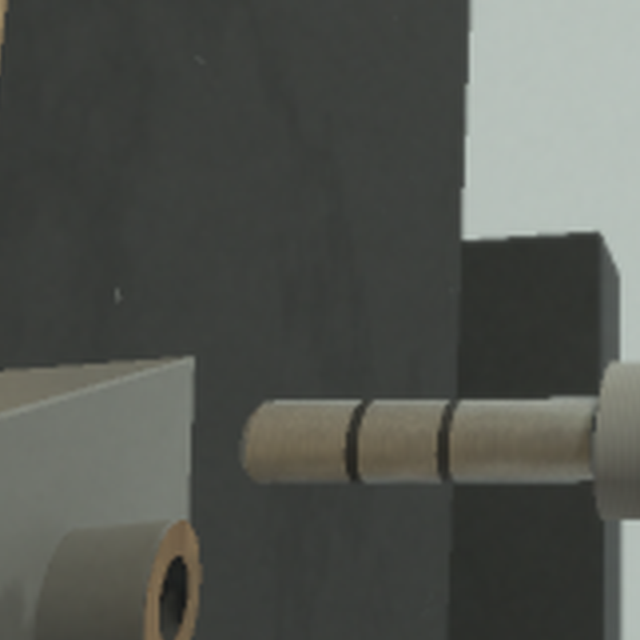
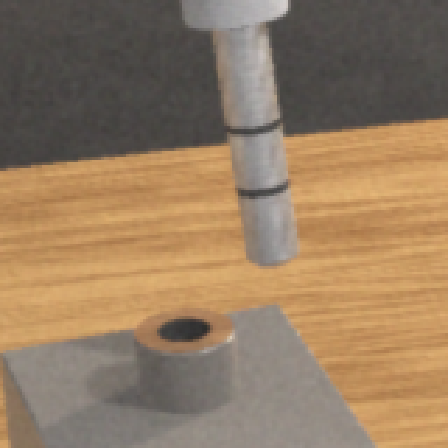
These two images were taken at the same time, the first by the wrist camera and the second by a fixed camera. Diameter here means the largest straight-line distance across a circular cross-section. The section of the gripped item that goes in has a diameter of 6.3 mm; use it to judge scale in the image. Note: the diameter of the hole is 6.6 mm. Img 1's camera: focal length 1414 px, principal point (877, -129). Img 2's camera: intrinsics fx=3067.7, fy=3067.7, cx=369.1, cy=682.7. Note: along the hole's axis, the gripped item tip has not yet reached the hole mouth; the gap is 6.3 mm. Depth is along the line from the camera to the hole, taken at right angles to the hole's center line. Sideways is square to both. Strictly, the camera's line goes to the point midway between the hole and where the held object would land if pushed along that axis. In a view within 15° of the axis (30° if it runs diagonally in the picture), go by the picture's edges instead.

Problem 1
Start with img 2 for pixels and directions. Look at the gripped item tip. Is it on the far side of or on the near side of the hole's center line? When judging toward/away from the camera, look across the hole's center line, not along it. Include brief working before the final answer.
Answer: Img 2: tip at (274, 261), hole at (184, 330)
Img 1: tip at (252, 441), hole at (173, 599)
Let g be the gap along the axis, d the offset away from img 2's camera, and s the offset to the right in img 2
s ≈ 11.2 mm
In img 2 it looks 7.3 mm out along the axis: 0.9 g + 0.43 d - 0.01 s = 7.3
In img 1 it looks 4.7 mm out along the axis: 0.95 g - 0.32 d + 0.01 s = 4.7
Solving: g = 6.2 mm, d = 4.2 mm
So: Far side

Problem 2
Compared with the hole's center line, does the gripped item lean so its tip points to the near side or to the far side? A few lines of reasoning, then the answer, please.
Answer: Tip at (274, 261)
30 mm back along its center line: (236, 14)
If it were straight, that would be at (259, 20)
The difference has a component of 9.4 px to the far side
At about 3.07 px/mm, that's 9.4 / 3.07 = 3.1 mm
Its rear end leans asin(3.1 / 30) = 6° that way, so its tip points to the near side
So: Near side

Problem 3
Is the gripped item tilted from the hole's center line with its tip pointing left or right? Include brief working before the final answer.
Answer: Tip at (274, 261)
30 mm back along its center line: (236, 14)
If it were straight, that would be at (259, 20)
The difference has a component of 21.6 px left
At about 8.74 px/mm, that's 21.6 / 8.74 = 2.5 mm
Its rear end leans asin(2.5 / 30) = 5° that way, so its tip points right
So: Right
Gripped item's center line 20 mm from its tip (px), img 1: (490, 440)
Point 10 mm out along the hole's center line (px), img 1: (299, 587)
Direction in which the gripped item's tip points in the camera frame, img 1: [-1.00, 0.01, 0.01]
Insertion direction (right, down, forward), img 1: [-0.99, 0.04, -0.12]
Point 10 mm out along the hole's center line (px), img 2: (178, 253)
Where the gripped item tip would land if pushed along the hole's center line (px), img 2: (277, 309)
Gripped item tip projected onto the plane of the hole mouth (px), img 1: (173, 448)
